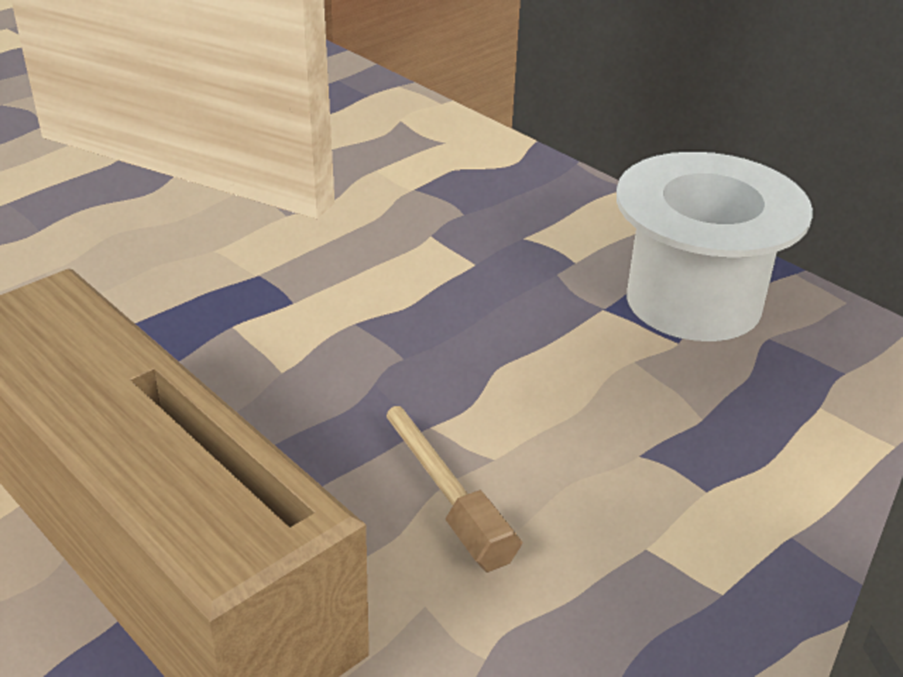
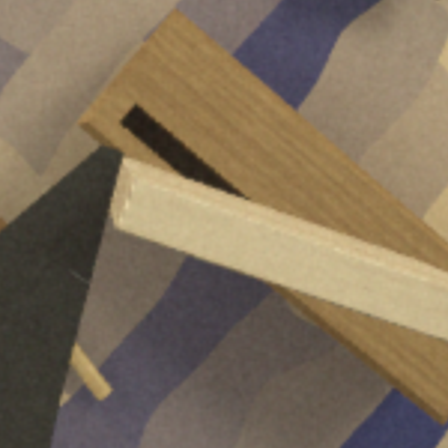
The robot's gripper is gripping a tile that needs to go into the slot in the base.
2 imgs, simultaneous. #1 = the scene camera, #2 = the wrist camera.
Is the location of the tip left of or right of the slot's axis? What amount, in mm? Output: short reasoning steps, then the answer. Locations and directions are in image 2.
Tip at (261, 221), slot at (223, 194)
Gap along the axis ≈ 57.2 mm
Pushed straight in, it lands at (223, 194)
Its miss has a component of 0.9 px left
Scale that way ≈ 4.75 px/mm
Offset = 0.9 / 4.75 = 0.2 mm
Answer: left, 0.2 mm

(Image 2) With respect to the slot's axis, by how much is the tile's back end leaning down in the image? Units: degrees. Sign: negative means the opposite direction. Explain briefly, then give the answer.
Tip at (261, 221)
50 mm back along its center line: (325, 257)
If it were straight, that would be at (320, 262)
The difference has a component of 4.8 px up in the image
At about 8.33 px/mm, that's 4.8 / 8.33 = 0.6 mm
Its back end leans asin(0.6 / 50) = 1° that way, so its tip points down in the image
Answer: -1

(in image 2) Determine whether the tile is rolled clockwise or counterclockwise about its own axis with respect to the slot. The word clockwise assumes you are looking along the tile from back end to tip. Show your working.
Across its tip, its midline runs from (256, 236) to (266, 207)
Matched to the slot, that would run from (251, 233) to (271, 209)
So it's rolled about 20° counterclockwise
Answer: counterclockwise
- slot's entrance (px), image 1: (216, 441)
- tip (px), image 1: (182, 170)
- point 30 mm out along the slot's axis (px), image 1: (199, 311)
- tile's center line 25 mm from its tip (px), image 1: (160, 16)
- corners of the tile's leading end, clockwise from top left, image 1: (42, 138), (63, 125), (334, 204), (317, 220)
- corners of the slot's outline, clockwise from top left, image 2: (135, 103), (326, 264), (310, 283), (119, 122)
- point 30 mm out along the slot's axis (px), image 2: (241, 207)
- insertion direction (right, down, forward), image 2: [-0.15, -0.01, 0.99]
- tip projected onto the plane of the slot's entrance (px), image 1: (217, 441)

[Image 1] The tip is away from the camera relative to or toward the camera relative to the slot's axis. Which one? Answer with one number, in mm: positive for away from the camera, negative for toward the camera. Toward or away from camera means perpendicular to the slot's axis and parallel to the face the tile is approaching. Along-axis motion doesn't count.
-0.1
